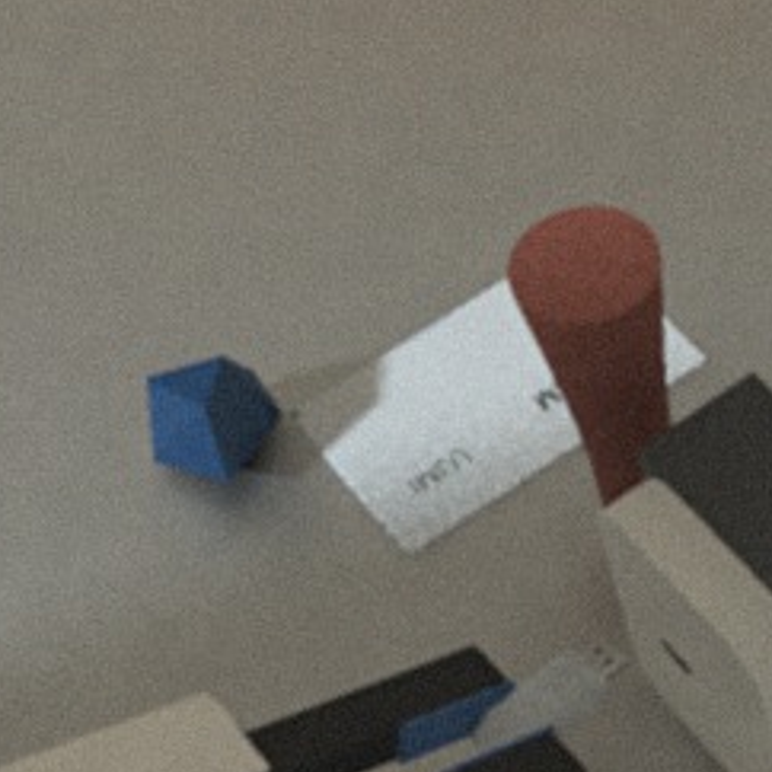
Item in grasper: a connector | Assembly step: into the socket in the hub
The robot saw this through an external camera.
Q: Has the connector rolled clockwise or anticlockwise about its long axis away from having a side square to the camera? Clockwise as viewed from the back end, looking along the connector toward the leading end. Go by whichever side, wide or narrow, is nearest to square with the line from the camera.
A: anticlockwise

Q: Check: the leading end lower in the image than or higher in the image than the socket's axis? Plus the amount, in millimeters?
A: 8.4 mm higher

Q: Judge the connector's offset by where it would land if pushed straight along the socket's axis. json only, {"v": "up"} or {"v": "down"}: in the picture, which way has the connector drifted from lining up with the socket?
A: {"v": "up"}

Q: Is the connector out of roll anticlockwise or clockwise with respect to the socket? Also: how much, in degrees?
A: Unclear from this view: somewhere between 19 degrees clockwise and 18 degrees anticlockwise. I'd look again from closer, or from another side.

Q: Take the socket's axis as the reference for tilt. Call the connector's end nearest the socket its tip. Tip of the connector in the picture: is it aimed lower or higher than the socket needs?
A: higher

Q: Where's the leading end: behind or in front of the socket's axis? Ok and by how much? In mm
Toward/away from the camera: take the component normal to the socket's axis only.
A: Unclear from this view: probably between 10.0 mm in front and 3.0 mm behind. A closer look or another angle would help.
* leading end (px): (617, 649)
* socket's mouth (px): (676, 657)
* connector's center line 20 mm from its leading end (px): (540, 710)
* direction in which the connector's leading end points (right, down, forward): [0.73, -0.59, 0.35]
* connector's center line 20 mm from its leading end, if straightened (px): (537, 706)
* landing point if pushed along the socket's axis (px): (654, 622)
